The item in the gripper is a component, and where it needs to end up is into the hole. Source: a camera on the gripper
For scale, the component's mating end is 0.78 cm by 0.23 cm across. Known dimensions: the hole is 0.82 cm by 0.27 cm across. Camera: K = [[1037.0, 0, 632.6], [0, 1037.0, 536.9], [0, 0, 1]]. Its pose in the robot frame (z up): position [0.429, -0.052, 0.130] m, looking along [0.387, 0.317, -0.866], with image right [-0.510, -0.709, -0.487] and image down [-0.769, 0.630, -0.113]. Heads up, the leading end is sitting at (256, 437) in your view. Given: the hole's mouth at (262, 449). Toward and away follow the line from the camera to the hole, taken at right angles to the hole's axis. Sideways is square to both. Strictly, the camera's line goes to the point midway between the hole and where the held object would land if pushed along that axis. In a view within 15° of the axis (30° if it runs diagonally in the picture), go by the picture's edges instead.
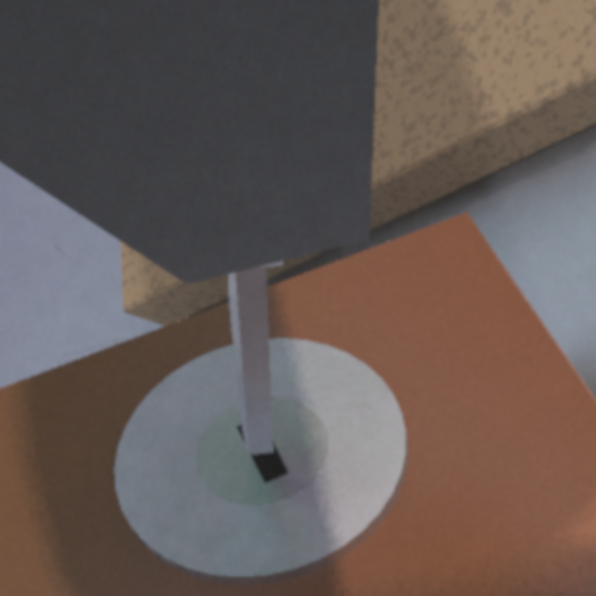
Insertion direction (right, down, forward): [-0.05, 0.48, 0.88]

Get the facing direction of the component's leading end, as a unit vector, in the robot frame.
[0.10, 0.75, -0.65]

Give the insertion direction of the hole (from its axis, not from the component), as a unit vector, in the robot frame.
[0.00, 0.61, -0.79]
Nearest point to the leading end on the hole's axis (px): (256, 437)
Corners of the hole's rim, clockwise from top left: (236, 426), (260, 416), (289, 473), (264, 483)
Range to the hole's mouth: 11.8 cm
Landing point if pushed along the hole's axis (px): (262, 450)

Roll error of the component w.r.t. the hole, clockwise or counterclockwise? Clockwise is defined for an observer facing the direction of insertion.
Clockwise

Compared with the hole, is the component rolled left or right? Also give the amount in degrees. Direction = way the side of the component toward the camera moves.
Left, 12.3°
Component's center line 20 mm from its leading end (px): (248, 313)

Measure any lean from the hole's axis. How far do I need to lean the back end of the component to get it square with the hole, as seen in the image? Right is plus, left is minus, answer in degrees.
-11.4°

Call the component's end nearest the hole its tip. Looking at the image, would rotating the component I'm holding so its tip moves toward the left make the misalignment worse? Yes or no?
Yes

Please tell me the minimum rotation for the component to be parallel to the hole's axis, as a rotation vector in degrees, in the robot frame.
[-11, 5, 4]
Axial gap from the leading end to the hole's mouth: 2.4 mm
